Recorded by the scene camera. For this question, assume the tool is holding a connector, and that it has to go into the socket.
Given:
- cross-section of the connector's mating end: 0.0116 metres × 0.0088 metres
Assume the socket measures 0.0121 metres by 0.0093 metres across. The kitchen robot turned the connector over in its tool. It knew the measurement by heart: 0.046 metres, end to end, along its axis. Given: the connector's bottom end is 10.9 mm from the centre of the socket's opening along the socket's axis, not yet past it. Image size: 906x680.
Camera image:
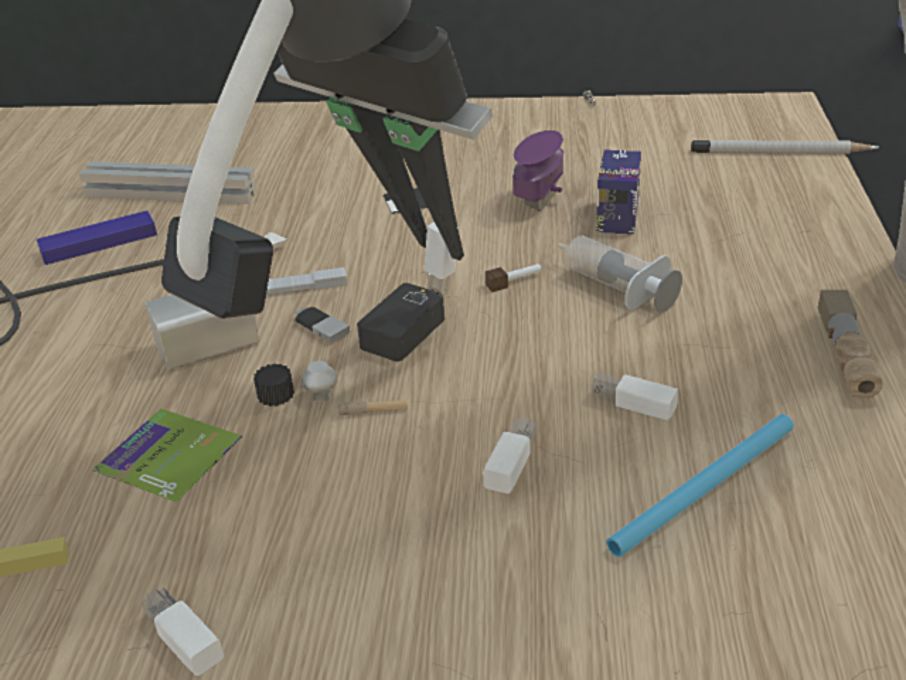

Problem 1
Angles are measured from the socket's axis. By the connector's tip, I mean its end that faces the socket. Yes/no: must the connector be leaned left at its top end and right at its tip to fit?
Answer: yes
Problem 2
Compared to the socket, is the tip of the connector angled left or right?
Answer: Left.
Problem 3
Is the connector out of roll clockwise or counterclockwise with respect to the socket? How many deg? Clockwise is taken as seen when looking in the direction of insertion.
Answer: Unclear from this view: probably between 31° clockwise and 1° counterclockwise. I'd look again from closer, or from another side.
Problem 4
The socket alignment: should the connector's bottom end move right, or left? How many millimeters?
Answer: Left, 13.6 mm
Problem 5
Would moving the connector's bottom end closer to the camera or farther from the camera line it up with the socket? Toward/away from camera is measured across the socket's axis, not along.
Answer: Farther
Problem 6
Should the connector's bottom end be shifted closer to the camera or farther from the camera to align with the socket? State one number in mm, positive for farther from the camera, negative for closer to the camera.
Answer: 11.1
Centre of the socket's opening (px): (415, 298)
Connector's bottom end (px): (437, 291)
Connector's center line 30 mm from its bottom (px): (441, 249)
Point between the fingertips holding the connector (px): (442, 251)
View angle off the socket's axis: 57°
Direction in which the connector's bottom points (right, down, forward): [-0.08, 0.78, 0.62]
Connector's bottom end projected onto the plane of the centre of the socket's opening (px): (438, 306)
